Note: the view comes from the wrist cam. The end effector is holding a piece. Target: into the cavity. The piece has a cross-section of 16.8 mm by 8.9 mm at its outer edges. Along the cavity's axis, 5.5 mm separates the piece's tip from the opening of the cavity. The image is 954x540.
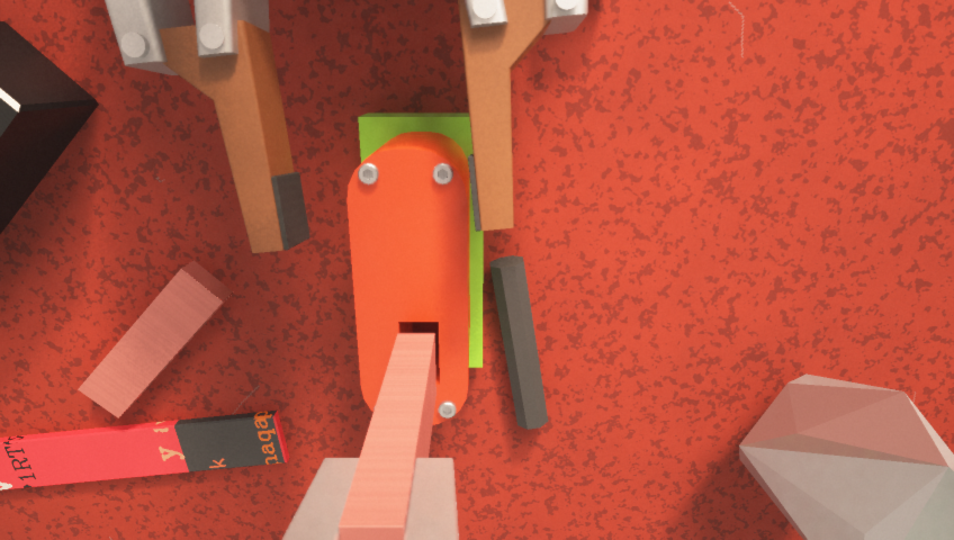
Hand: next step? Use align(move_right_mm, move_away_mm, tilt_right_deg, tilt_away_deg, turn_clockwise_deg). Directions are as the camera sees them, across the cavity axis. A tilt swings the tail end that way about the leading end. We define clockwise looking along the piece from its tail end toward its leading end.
align(0.0, 0.0, 0, 0, 0)
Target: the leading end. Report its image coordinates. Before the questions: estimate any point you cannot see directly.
[417, 364]
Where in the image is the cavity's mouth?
[419, 353]
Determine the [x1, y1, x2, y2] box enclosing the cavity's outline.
[398, 321, 439, 384]
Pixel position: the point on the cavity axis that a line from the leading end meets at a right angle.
[417, 364]
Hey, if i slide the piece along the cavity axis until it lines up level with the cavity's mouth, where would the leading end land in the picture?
[419, 353]
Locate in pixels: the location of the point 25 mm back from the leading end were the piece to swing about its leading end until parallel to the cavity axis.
[405, 422]
